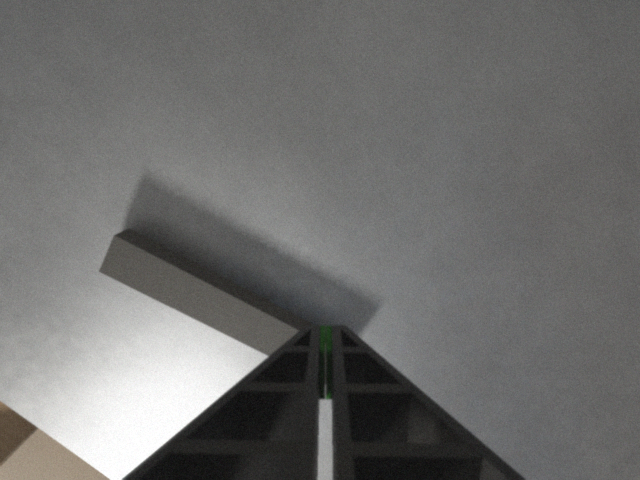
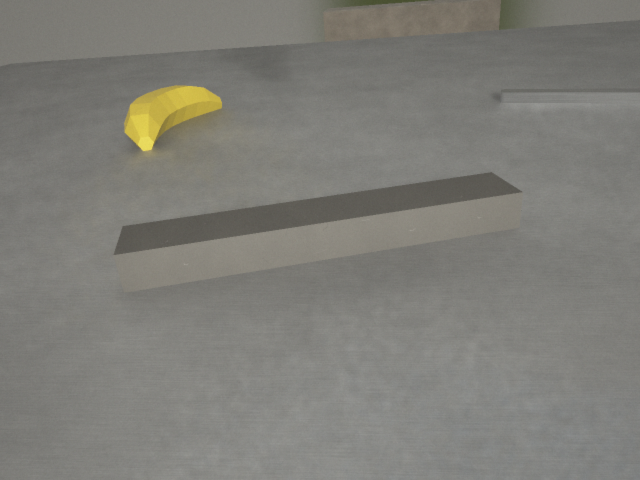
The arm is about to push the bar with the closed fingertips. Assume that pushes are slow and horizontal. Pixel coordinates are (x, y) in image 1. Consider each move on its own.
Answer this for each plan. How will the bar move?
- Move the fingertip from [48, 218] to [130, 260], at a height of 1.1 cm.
It slides along with almost no turn.
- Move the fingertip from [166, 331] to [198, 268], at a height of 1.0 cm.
It slides, and turns clockwise by about 30° (seen from above).
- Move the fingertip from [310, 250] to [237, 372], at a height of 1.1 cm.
It slides, and turns clockwise by about 40° (seen from above).
